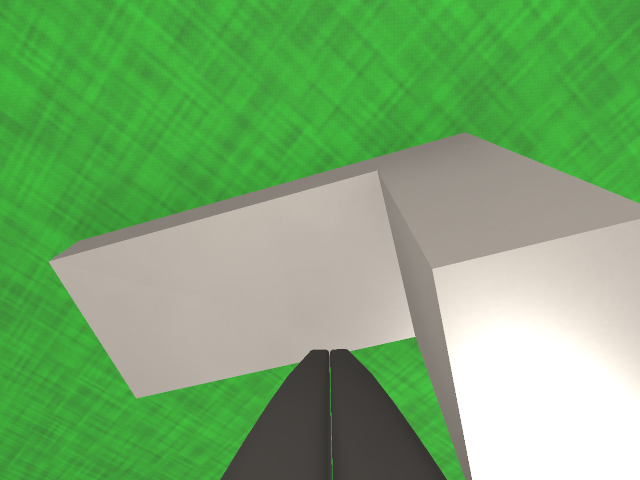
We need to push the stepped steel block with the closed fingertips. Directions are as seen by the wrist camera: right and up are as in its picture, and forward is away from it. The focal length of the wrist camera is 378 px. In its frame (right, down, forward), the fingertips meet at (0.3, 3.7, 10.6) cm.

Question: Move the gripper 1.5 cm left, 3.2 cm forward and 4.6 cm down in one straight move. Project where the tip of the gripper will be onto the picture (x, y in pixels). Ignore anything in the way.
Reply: (287, 466)

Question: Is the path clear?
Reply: Yes.

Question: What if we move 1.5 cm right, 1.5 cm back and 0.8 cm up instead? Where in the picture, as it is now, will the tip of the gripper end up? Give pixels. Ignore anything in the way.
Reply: (395, 356)

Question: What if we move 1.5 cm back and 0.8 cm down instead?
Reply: (331, 425)
